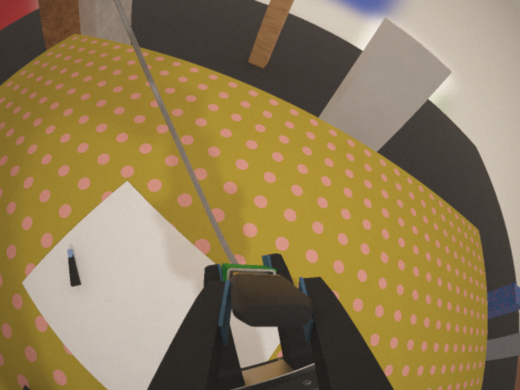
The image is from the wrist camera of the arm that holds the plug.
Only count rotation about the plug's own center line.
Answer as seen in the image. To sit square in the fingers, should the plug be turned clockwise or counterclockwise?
counterclockwise
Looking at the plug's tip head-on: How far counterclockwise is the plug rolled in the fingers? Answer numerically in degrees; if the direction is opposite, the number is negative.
7
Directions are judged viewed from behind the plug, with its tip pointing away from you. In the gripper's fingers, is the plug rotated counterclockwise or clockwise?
clockwise
